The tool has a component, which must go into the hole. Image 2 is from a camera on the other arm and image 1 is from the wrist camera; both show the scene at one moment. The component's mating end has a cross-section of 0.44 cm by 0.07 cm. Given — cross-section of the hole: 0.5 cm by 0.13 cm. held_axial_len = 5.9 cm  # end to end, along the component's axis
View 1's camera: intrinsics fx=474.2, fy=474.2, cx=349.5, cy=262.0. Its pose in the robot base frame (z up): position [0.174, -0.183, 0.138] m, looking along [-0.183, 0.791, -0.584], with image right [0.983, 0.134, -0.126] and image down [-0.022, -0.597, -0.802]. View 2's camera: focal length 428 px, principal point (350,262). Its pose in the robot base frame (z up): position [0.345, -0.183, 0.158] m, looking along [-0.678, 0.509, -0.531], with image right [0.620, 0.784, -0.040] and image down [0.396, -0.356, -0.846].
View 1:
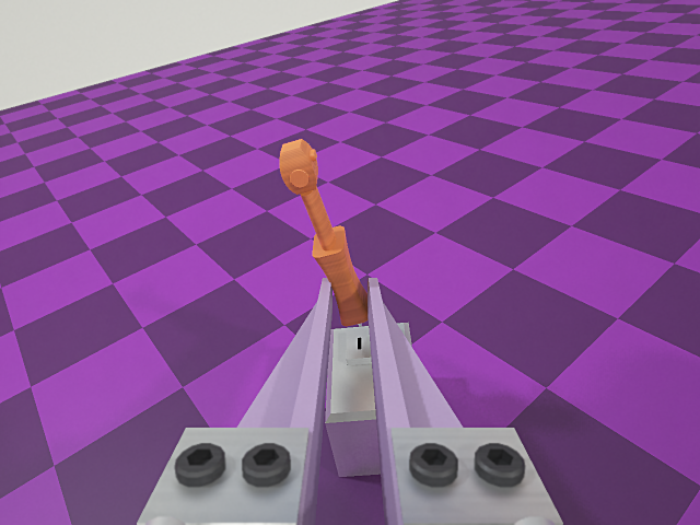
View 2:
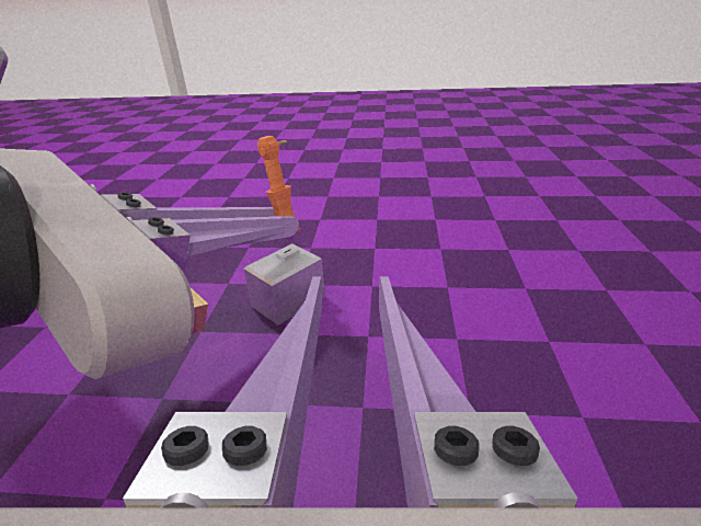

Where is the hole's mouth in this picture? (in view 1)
(359,343)
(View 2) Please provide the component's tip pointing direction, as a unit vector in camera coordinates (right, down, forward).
[0.16, 0.89, 0.42]
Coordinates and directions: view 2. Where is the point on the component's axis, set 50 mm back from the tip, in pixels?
(269,153)
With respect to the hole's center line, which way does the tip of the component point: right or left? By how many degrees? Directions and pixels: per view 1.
Right, 9.5 deg
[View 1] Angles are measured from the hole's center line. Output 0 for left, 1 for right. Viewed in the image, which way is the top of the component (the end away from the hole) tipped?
0
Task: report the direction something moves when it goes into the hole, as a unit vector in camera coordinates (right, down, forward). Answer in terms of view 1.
[0.13, 0.80, 0.58]
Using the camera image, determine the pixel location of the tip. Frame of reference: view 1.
(360,322)
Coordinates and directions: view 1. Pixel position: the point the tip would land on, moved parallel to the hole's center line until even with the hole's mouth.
(362,337)
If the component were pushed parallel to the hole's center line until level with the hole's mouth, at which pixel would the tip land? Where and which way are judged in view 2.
(291,250)
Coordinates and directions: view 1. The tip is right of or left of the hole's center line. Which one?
Right
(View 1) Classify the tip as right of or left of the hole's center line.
Right
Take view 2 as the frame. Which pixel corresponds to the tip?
(290,240)
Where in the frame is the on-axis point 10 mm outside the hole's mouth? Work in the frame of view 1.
(355,319)
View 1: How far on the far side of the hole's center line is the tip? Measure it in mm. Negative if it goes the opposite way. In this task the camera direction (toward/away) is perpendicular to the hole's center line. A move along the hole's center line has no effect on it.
2
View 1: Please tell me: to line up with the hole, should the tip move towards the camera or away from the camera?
Towards
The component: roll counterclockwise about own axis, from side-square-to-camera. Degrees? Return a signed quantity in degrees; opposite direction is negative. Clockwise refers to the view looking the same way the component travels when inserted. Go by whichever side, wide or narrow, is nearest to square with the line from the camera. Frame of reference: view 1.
-13.6
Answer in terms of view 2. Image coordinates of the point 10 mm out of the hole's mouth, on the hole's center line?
(285,236)
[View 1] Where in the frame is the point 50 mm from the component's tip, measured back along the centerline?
(303,178)
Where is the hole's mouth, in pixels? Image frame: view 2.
(287,251)
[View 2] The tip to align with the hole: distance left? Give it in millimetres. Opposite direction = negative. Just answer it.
2
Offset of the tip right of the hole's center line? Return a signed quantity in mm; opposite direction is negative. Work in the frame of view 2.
2
